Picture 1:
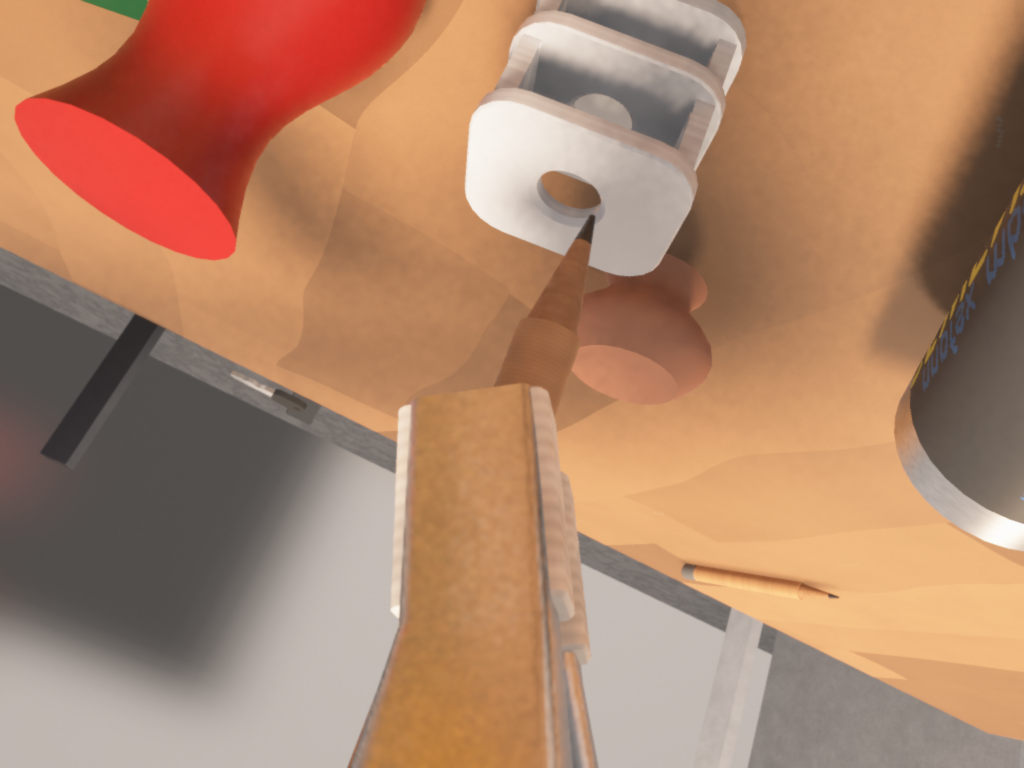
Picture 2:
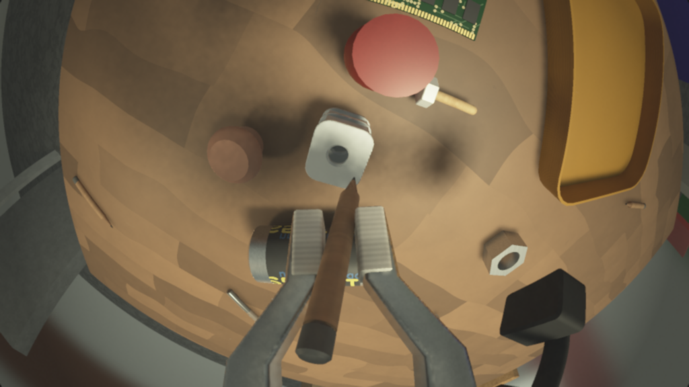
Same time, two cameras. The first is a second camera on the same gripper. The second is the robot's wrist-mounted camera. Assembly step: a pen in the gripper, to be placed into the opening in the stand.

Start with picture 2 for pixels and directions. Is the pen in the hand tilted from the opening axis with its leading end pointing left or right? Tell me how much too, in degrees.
Right, 5.8°
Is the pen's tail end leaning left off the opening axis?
Yes
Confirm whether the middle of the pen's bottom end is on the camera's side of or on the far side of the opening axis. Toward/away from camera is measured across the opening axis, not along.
Far side
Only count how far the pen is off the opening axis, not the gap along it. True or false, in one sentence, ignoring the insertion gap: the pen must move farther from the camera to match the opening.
False, it must not move farther from the camera.
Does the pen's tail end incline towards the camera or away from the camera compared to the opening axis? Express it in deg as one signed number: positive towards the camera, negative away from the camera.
-0.4
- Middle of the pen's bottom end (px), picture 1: [592, 216]
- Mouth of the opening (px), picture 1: [566, 199]
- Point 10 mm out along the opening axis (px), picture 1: [544, 249]
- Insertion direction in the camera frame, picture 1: [0.36, -0.85, 0.38]
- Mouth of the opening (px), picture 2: [338, 155]
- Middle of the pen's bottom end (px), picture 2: [354, 177]
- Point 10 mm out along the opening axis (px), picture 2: [336, 163]
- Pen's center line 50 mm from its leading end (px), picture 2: [338, 247]
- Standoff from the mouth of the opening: 8.9 mm
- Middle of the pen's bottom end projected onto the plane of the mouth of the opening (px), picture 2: [354, 169]
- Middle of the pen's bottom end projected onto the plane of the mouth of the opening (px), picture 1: [612, 169]
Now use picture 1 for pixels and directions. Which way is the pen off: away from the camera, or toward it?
toward
